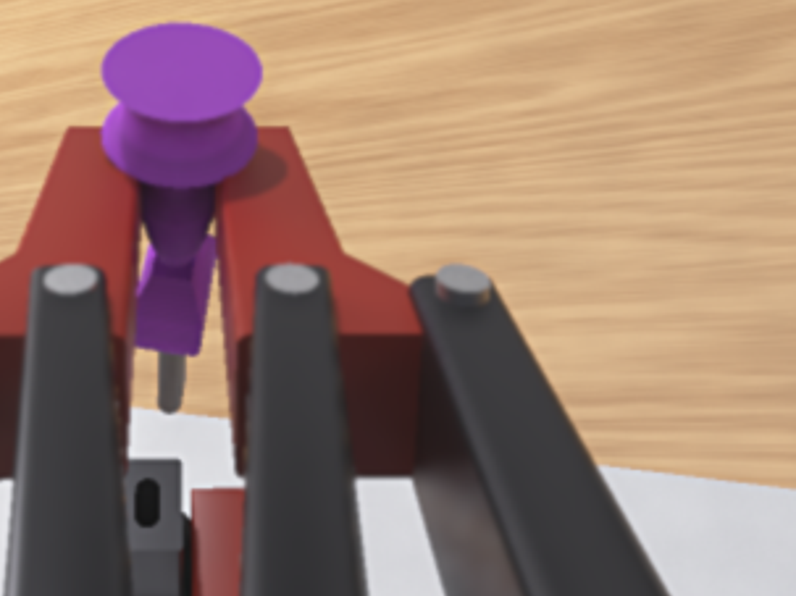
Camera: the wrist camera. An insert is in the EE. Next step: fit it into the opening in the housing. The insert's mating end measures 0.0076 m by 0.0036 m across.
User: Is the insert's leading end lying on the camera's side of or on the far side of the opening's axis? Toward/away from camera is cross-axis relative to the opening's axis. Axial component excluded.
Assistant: far side

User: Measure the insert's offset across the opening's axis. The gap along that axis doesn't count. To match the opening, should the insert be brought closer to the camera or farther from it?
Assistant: Closer

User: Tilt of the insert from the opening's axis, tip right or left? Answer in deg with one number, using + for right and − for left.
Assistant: -1

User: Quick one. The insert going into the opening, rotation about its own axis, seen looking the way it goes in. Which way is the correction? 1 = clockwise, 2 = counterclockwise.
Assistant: 2

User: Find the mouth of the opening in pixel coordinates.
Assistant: (147, 502)

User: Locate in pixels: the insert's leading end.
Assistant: (171, 392)

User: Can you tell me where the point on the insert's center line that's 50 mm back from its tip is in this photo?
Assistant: (180, 116)

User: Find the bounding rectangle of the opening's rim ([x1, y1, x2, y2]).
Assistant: [133, 478, 160, 528]

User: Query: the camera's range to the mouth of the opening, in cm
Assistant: 17.8 cm

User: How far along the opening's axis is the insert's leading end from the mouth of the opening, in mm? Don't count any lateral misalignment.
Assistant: 23.2 mm

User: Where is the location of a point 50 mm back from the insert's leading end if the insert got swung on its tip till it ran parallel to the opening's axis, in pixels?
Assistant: (172, 112)

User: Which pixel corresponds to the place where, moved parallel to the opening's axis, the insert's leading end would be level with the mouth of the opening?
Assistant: (171, 493)
